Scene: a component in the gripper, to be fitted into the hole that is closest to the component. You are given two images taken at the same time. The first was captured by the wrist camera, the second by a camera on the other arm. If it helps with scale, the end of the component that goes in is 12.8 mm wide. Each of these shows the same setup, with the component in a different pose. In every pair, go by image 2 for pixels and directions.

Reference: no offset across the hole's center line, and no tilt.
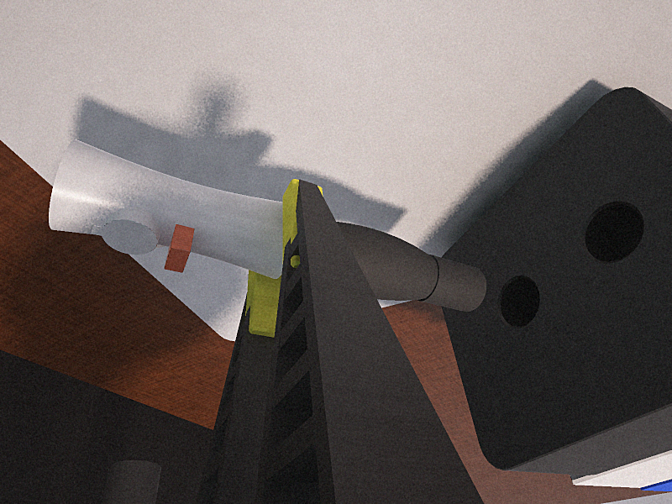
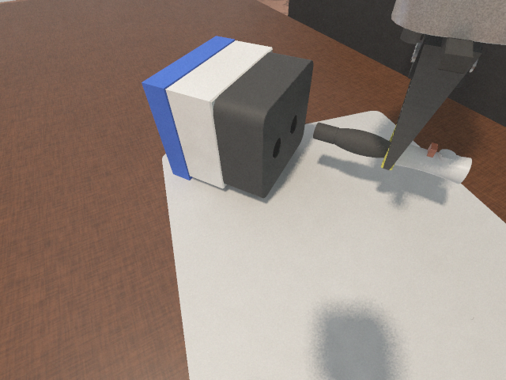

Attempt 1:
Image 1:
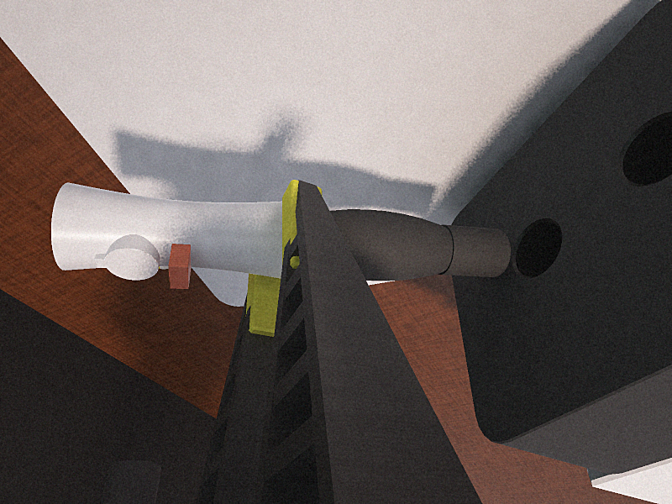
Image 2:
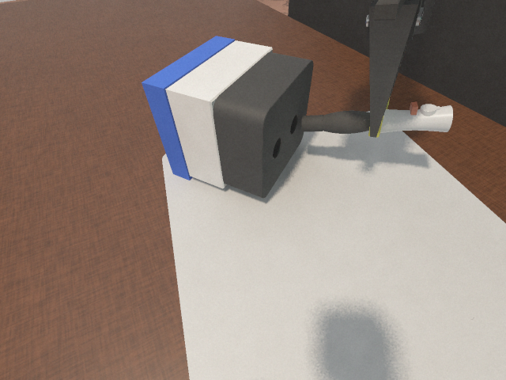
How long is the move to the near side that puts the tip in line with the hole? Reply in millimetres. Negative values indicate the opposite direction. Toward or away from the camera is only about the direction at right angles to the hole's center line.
9
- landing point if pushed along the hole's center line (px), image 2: [297, 122]
